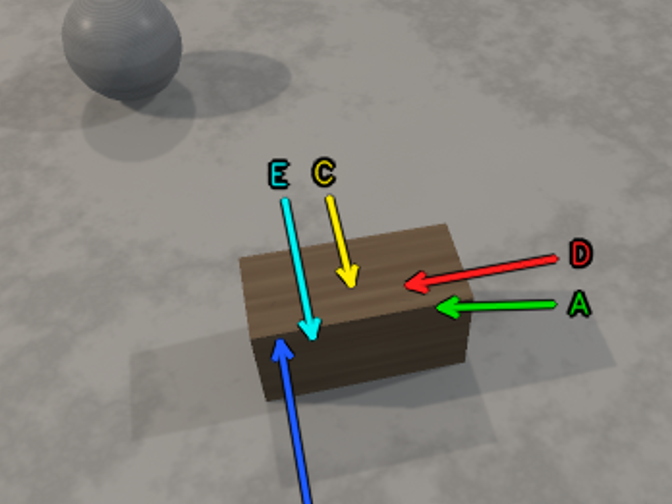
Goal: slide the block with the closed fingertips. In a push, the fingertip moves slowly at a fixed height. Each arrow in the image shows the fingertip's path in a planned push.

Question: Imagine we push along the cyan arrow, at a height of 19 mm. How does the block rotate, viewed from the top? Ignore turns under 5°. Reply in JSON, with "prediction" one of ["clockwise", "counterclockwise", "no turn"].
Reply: {"prediction": "counterclockwise"}
